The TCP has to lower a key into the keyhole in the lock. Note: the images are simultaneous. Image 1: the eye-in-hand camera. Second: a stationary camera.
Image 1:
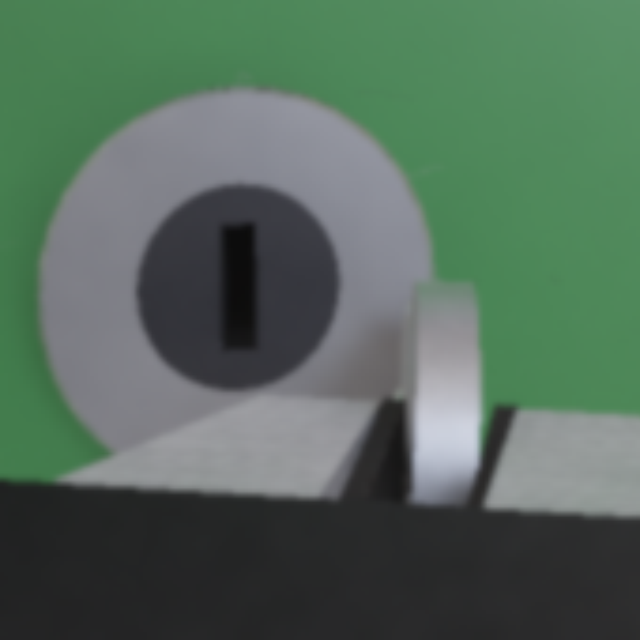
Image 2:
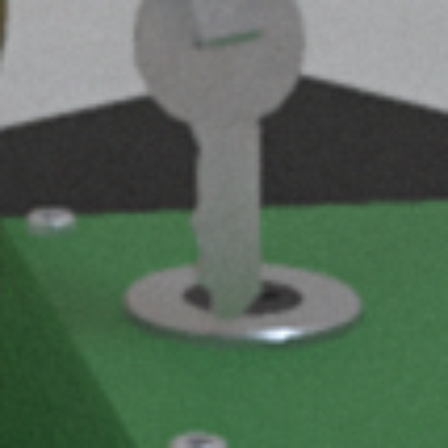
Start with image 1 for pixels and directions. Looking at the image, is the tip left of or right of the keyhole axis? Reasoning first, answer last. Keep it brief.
Tip at (415,353), keyhole at (239,286)
Gap along the axis ≈ 1.6 mm
Pushed straight in, it lands at (413,350)
Its miss has a component of 176.3 px right
Scale that way ≈ 14.28 px/mm
Offset = 176.3 / 14.28 = 12.3 mm
Answer: right

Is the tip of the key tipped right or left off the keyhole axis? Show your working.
Tip at (415,353)
30 mm back along its center line: (434,457)
If it were straight, that would be at (458,435)
The difference has a component of 24.0 px left
At about 18.53 px/mm, that's 24.0 / 18.53 = 1.3 mm
Its rear end leans asin(1.3 / 30) = 2° that way, so its tip points right
Answer: right

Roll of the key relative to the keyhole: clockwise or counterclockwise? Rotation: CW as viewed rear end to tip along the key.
clockwise

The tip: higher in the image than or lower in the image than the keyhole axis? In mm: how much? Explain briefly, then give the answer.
Tip at (415,353), keyhole at (239,286)
Gap along the axis ≈ 1.6 mm
Pushed straight in, it lands at (413,350)
Its miss has a component of 67.5 px down in the image
Scale that way ≈ 14.68 px/mm
Offset = 67.5 / 14.68 = 4.6 mm
Answer: lower, 4.6 mm

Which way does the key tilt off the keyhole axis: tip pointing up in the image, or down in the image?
up

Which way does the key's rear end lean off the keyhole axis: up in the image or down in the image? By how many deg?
down, 2°

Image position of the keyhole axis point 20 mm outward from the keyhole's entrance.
(233,323)

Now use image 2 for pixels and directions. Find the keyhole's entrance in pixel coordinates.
(242,297)

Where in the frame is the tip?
(224,317)

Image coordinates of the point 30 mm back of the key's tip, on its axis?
(219,57)

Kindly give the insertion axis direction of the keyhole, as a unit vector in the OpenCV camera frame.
[-0.03, 0.96, 0.29]

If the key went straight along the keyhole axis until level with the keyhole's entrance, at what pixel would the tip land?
(224,331)
